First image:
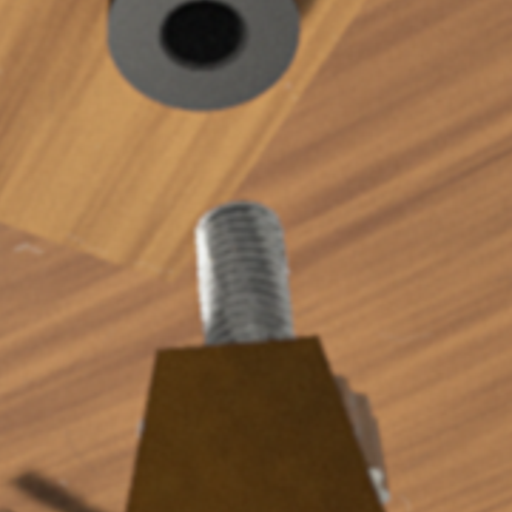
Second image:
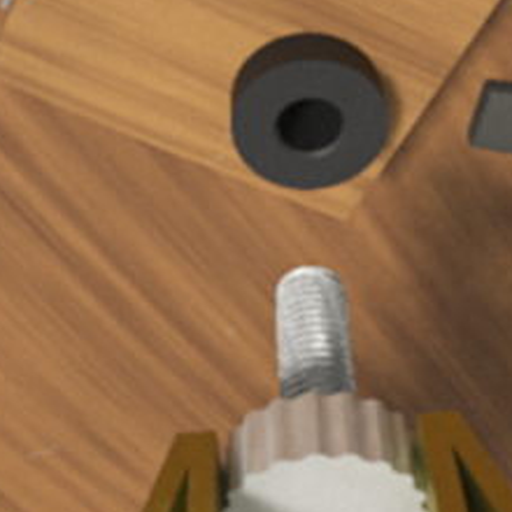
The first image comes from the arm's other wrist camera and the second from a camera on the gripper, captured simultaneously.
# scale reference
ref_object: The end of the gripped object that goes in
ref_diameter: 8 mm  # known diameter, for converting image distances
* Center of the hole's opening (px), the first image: (203, 35)
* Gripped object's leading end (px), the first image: (240, 228)
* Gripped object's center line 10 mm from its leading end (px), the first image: (246, 306)
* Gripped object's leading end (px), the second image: (311, 290)
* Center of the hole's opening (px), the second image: (310, 127)
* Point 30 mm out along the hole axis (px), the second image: (326, 278)
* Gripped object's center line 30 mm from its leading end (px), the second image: (324, 501)
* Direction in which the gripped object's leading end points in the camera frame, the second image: [-0.08, -0.46, 0.88]
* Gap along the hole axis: 29.2 mm
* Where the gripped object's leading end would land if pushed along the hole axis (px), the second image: (298, 142)
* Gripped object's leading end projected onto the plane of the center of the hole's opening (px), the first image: (225, 46)

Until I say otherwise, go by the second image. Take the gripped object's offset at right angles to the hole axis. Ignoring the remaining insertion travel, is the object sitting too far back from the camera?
Yes.

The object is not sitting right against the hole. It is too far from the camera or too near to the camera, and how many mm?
Too far from the camera, by 2.3 mm.

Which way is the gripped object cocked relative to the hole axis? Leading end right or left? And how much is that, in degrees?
Right, 1 degree

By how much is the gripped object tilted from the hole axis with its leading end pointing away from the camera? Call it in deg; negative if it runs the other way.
0

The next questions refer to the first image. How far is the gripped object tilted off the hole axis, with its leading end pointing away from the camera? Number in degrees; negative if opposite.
-1
